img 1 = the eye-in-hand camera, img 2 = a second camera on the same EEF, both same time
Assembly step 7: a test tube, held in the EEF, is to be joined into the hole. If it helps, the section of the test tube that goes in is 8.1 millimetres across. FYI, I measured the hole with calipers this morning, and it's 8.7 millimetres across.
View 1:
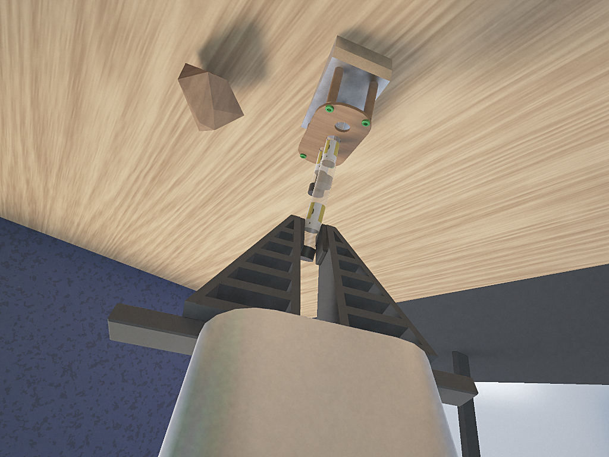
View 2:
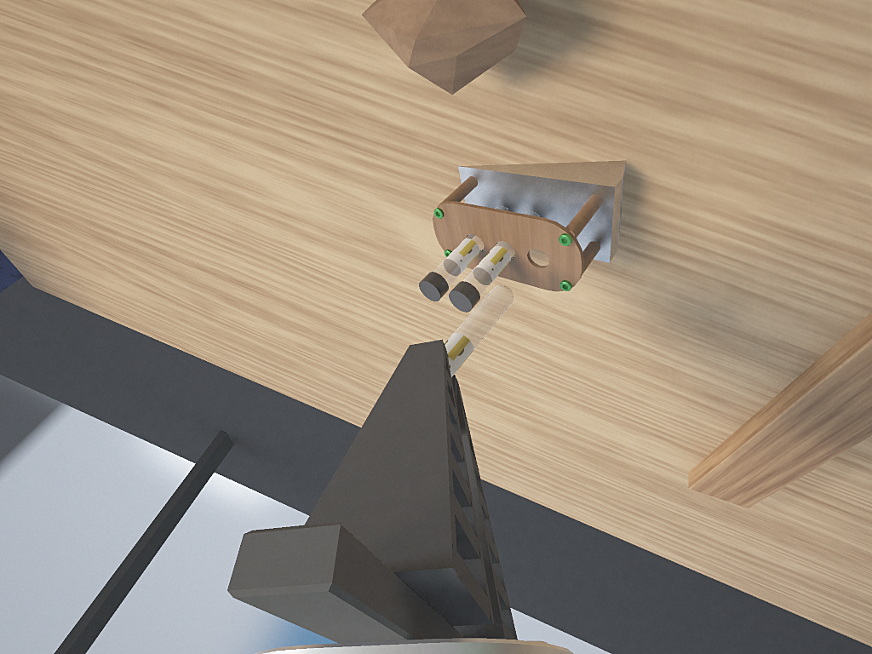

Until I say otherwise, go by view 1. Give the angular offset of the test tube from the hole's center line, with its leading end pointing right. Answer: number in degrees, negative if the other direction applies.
2

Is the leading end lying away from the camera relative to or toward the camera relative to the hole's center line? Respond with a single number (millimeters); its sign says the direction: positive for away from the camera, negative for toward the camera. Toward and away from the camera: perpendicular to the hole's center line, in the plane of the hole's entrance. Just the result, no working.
-1
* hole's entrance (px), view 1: [342, 127]
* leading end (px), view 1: [330, 159]
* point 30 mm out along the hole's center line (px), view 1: [331, 175]
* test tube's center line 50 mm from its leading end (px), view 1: [305, 249]
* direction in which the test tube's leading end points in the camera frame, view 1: [0.26, -0.92, 0.29]
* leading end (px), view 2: [507, 290]
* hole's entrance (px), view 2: [538, 258]
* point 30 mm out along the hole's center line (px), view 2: [495, 312]
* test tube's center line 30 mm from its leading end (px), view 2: [456, 349]
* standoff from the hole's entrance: 21 mm
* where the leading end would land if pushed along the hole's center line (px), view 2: [537, 253]
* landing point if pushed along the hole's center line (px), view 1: [338, 125]

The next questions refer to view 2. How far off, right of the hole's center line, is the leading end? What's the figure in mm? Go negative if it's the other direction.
-1
